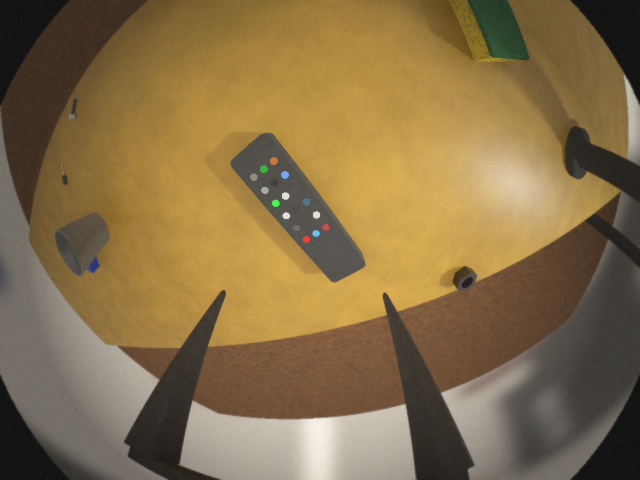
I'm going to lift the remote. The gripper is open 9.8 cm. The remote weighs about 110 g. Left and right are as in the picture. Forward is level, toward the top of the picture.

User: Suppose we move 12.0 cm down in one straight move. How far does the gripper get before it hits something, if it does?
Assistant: About 11.4 cm

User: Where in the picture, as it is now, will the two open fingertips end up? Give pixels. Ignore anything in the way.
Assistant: (265, 213) and (355, 213)

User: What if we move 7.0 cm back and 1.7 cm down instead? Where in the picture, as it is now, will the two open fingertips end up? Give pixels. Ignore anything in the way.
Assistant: (253, 333) and (363, 335)

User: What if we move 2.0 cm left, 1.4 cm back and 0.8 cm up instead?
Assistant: (202, 312) and (349, 320)
